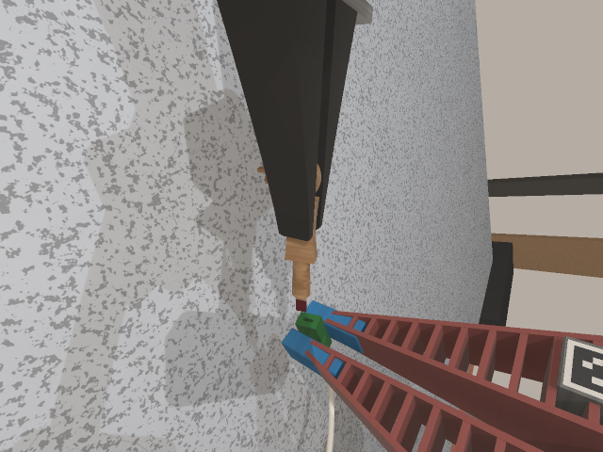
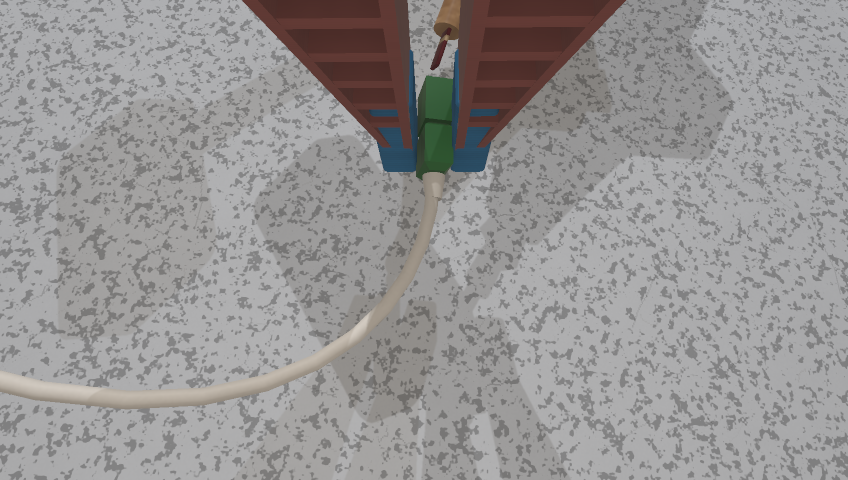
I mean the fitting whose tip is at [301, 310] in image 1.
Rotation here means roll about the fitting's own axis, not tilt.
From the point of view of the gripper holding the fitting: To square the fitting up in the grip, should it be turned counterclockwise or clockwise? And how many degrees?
9° clockwise
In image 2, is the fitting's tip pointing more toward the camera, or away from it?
Toward
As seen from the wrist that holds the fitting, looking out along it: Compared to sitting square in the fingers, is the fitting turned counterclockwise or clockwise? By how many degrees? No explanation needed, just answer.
9° counterclockwise
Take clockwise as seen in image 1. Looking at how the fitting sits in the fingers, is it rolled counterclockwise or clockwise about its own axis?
Counterclockwise
